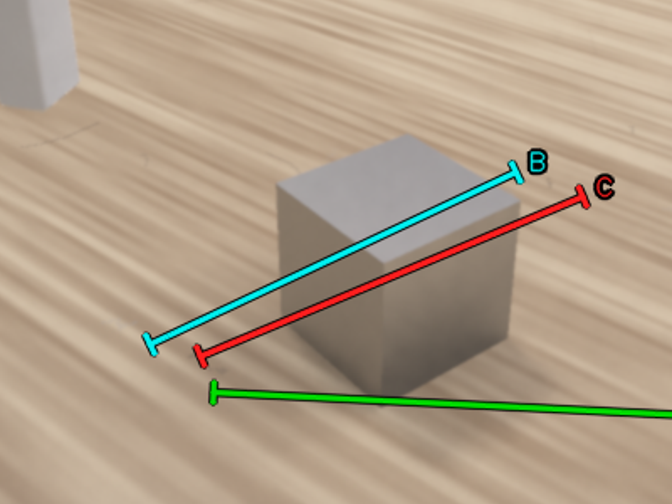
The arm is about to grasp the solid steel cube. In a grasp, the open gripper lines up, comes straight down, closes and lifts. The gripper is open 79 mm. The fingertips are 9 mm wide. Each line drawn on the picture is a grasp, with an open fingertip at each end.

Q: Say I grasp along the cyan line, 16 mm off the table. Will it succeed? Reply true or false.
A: true
